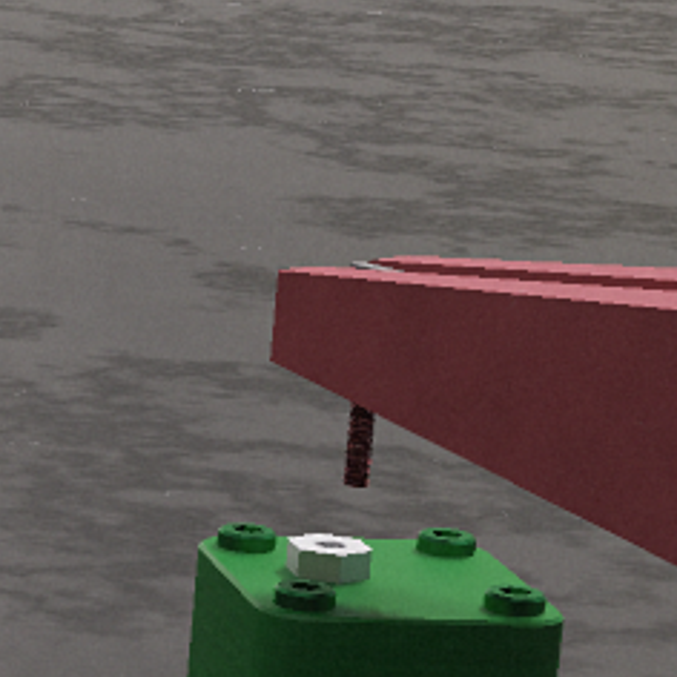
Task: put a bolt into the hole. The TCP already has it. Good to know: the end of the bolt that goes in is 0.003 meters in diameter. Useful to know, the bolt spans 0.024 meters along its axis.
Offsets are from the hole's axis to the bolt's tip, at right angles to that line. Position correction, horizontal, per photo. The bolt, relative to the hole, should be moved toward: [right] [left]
Left
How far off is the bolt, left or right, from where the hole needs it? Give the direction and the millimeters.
2.2 mm right
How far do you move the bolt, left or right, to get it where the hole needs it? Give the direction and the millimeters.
2.2 mm left
